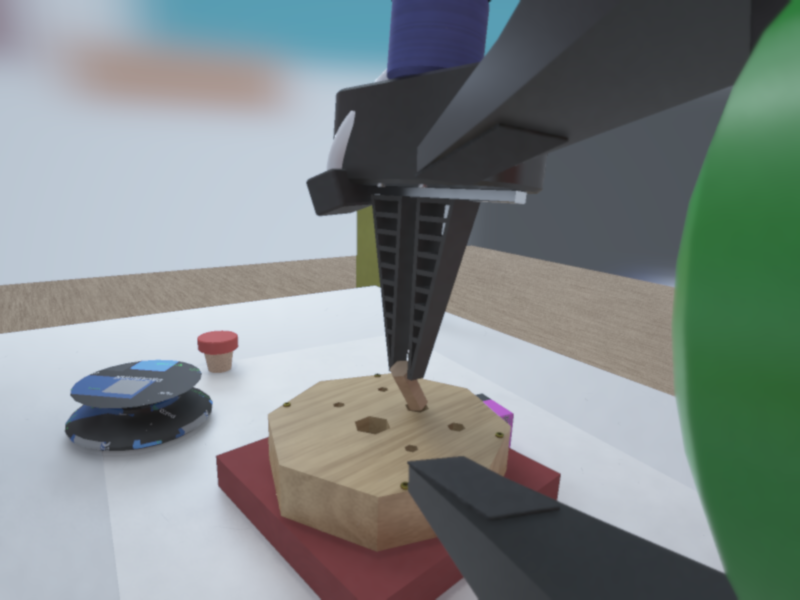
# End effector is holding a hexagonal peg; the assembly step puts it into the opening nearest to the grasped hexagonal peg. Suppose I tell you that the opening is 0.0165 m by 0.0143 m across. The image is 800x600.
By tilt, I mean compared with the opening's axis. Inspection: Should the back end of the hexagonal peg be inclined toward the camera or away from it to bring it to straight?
The back end should be inclined 24° away from the camera.
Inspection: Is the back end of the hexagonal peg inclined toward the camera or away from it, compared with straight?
The back end is inclined 24° toward the camera.
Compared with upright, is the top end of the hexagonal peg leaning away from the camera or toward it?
toward
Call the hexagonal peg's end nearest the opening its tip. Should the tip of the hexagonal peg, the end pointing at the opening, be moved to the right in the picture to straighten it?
No
